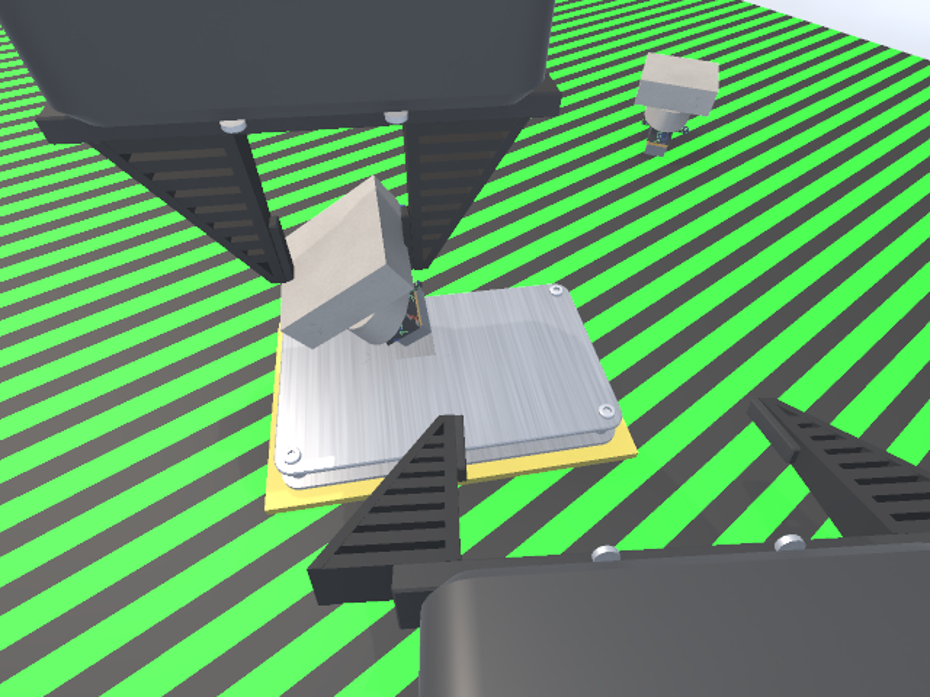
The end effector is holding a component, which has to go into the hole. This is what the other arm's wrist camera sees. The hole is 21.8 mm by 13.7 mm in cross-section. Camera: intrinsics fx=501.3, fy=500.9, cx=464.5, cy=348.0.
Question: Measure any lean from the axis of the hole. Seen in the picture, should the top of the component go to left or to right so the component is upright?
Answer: right
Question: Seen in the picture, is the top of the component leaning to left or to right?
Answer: left
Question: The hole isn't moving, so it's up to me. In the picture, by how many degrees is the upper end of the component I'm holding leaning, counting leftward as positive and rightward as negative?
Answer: 34°
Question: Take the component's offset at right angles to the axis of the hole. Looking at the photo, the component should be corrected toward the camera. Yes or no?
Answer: Yes
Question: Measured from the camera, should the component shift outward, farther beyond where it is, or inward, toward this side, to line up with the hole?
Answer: Inward
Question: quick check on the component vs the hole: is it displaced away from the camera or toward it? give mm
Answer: away from the camera, 2.5 mm
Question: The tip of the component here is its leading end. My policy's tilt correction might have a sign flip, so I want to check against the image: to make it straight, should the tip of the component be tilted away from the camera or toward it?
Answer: The tip should be tilted toward the camera.
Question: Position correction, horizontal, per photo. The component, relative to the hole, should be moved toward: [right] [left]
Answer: Left
